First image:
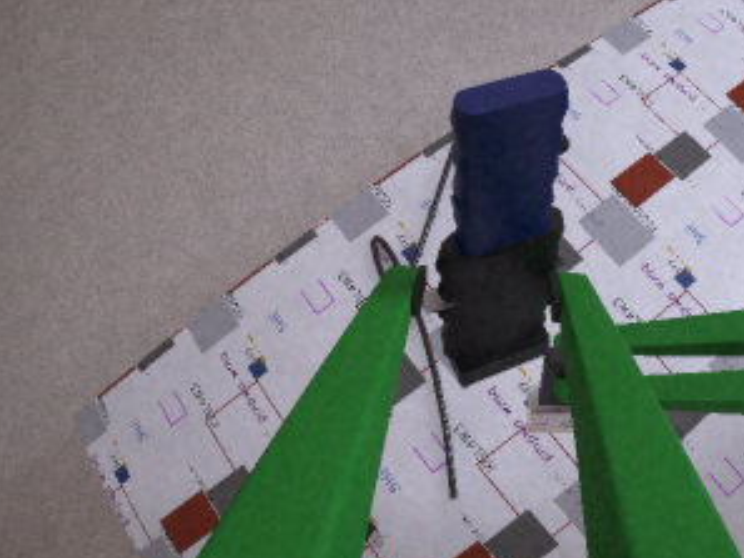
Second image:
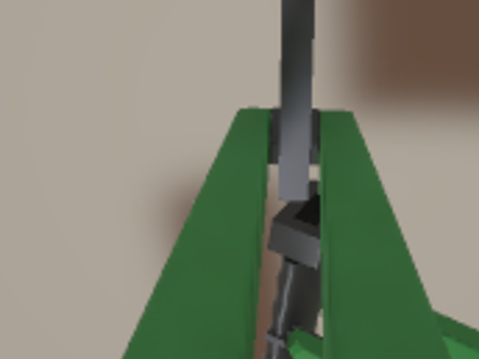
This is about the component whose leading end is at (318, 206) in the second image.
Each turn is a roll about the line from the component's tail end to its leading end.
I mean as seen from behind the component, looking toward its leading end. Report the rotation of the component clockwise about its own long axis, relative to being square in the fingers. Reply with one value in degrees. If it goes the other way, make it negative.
-26

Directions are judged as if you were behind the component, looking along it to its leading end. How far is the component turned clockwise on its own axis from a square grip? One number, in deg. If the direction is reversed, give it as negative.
-26
